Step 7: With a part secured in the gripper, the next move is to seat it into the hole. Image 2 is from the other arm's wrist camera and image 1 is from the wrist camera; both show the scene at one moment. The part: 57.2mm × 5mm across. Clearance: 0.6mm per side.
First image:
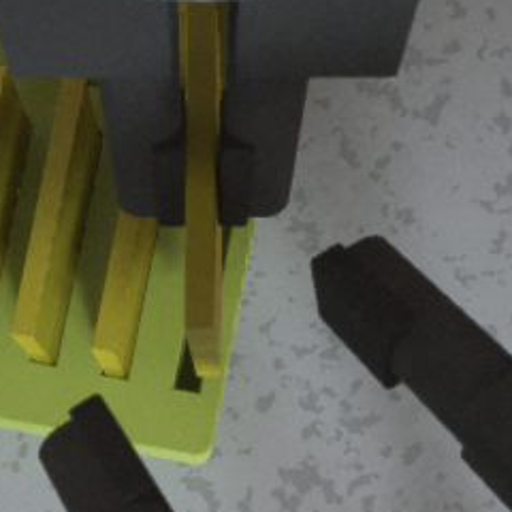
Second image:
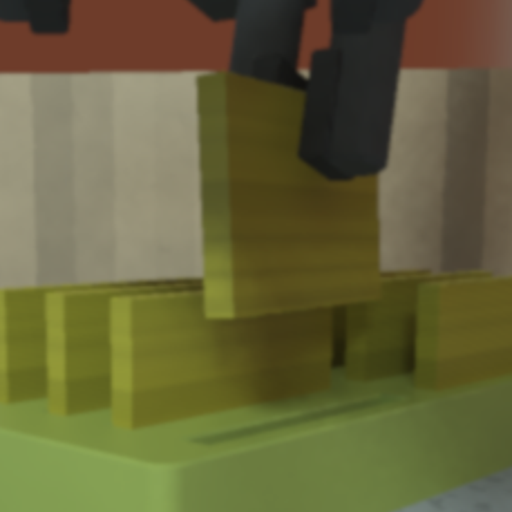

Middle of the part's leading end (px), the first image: (209, 245)
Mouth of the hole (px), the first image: (209, 271)
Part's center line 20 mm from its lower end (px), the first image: (205, 204)
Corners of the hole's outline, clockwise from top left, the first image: (218, 152), (244, 157), (198, 391), (173, 387)
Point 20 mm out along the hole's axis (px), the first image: (210, 238)
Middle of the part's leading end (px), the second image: (304, 308)
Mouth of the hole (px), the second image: (305, 416)
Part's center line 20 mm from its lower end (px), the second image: (301, 192)
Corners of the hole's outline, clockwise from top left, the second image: (180, 438), (380, 393), (407, 397), (208, 444)
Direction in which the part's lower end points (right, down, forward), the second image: [0.04, 0.99, 0.12]
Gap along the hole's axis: 19.5 mm
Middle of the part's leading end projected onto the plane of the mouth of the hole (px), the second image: (302, 417)
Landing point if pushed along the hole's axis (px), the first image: (208, 276)
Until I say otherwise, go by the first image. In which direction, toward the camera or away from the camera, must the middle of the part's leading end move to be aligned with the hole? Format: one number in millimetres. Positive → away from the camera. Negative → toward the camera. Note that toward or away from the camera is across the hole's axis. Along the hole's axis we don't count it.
1.3
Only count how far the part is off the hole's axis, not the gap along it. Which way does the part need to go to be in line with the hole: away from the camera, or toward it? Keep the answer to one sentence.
It needs to go away from the camera.
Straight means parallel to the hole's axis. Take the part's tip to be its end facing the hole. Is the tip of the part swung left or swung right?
It's swung right.
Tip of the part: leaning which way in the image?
Right
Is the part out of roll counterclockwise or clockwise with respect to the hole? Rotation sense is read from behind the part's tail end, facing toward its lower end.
Counterclockwise
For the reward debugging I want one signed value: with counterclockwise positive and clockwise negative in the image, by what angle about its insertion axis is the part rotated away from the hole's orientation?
11°
